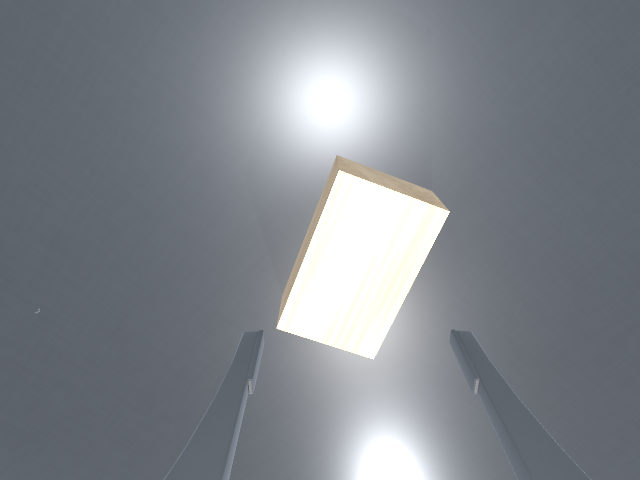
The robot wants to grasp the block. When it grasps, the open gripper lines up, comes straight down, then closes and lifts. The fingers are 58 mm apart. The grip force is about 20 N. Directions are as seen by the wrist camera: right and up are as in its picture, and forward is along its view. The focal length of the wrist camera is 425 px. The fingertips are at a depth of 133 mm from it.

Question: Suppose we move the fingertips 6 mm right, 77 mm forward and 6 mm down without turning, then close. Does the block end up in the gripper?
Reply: No

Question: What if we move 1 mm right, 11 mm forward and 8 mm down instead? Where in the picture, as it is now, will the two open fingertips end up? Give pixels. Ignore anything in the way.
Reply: (270, 352) and (441, 352)
